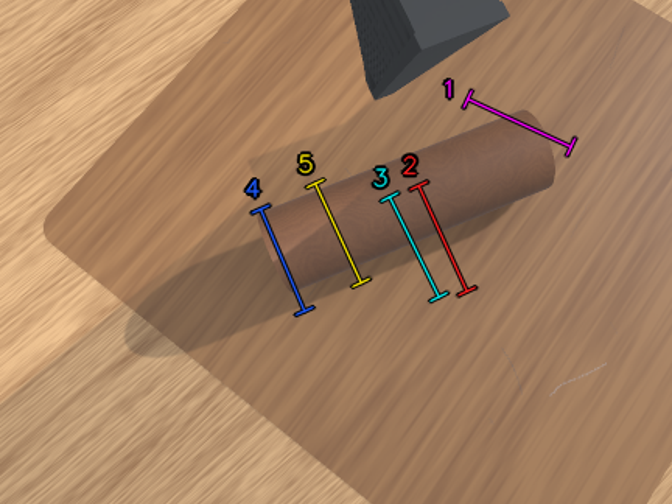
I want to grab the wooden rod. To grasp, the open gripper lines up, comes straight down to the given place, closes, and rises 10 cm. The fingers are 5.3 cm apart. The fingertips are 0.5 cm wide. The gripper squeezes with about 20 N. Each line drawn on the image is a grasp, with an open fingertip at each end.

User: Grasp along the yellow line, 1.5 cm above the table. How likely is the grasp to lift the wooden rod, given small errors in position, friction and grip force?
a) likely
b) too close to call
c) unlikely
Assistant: a
